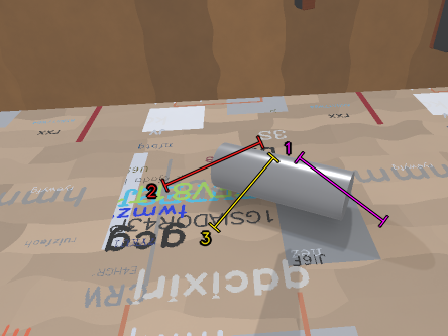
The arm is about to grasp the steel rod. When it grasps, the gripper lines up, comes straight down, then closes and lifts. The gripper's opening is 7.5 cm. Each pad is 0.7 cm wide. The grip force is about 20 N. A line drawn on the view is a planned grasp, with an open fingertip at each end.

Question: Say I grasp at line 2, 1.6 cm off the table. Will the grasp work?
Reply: No.
